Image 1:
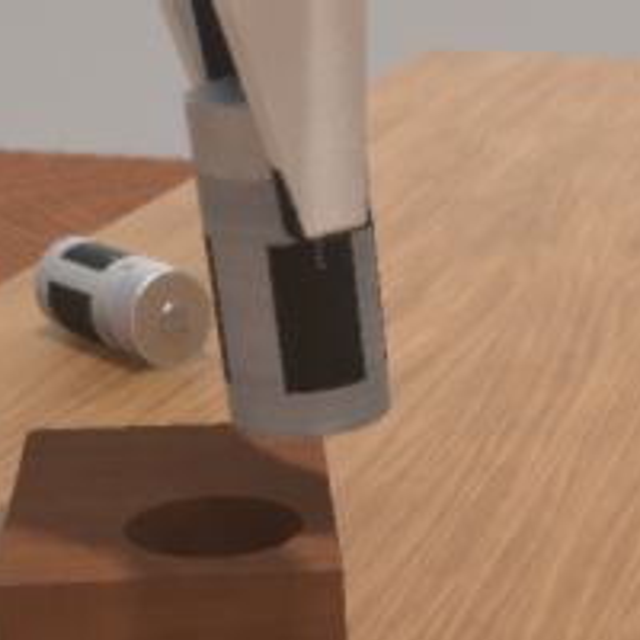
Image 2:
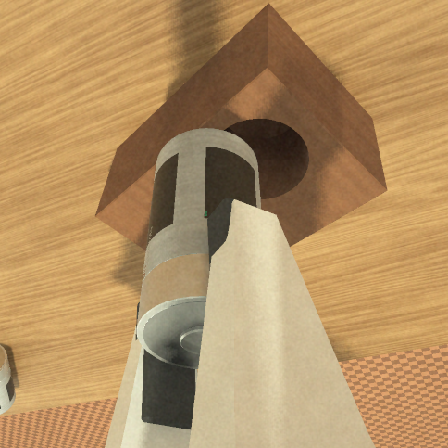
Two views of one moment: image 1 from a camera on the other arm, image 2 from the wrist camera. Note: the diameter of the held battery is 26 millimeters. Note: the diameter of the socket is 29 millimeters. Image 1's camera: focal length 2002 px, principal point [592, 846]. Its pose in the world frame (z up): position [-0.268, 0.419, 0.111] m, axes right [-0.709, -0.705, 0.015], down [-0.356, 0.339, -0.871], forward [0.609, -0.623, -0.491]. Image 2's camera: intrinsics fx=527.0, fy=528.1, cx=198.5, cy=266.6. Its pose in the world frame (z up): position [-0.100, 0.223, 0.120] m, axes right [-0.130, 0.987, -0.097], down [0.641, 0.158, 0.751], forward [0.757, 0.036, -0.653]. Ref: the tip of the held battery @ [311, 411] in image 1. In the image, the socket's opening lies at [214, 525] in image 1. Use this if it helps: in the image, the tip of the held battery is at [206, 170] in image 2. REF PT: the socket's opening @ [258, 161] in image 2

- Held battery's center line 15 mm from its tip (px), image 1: [300, 319]
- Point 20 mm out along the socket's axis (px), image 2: [256, 208]
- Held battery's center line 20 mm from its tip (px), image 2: [205, 226]
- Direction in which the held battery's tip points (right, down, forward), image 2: [0.02, -0.77, 0.64]
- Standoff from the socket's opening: 18 mm
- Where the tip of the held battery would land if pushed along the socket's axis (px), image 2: [212, 129]
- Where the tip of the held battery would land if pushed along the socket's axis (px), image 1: [317, 517]

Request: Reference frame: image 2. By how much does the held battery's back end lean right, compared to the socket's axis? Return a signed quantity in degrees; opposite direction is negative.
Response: 4

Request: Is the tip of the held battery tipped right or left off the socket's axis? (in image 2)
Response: Left

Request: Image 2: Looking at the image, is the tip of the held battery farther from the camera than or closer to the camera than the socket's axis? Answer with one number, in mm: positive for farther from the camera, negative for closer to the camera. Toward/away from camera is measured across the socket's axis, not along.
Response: -10
